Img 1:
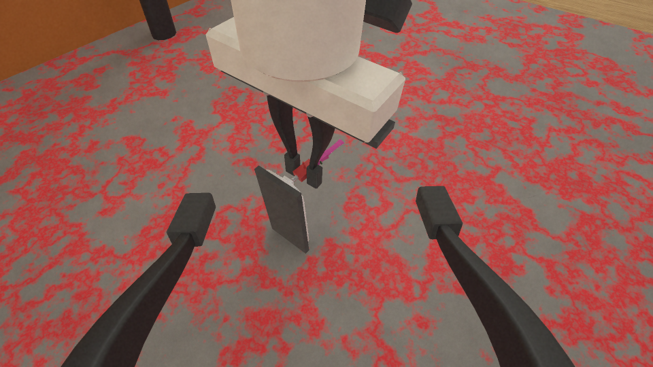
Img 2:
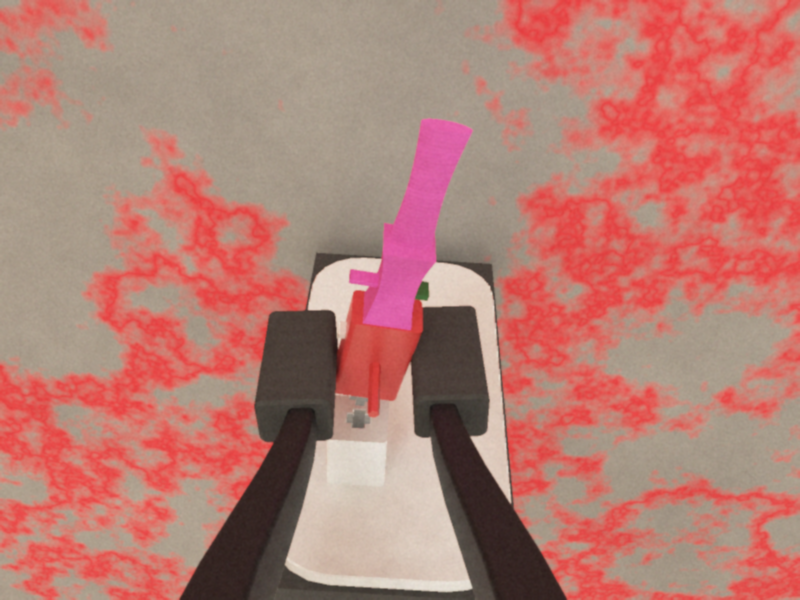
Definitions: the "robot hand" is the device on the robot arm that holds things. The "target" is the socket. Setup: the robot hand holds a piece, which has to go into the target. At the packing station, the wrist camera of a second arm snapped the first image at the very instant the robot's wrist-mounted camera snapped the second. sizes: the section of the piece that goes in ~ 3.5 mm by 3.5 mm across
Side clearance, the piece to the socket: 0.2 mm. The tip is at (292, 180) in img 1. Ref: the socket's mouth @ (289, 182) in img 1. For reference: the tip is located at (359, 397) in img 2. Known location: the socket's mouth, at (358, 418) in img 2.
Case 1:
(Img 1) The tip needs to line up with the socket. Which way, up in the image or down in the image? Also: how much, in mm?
Up, 1 mm
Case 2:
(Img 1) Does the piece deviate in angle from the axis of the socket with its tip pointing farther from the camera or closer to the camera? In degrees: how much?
Farther, 12°
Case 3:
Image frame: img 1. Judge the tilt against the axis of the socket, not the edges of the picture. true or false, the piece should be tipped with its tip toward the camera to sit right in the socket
true
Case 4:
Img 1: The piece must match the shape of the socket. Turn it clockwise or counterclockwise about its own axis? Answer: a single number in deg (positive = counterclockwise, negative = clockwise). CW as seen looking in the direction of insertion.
-3
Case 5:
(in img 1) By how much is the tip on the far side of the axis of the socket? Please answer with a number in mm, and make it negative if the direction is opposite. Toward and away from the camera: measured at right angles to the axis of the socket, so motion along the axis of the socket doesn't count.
1
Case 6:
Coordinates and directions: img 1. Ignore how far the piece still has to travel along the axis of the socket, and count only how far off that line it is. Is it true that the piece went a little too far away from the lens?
Yes
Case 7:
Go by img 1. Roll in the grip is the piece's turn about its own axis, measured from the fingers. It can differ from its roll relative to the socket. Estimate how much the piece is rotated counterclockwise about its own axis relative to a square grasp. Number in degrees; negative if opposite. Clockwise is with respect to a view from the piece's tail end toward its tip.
-2
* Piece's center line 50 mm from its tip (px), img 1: (336, 145)
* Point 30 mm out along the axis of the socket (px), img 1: (312, 160)
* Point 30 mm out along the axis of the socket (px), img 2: (362, 280)
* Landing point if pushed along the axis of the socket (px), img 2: (359, 412)
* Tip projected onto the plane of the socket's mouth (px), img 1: (289, 183)
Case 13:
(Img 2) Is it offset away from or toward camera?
Away
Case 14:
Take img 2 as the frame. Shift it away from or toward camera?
Toward
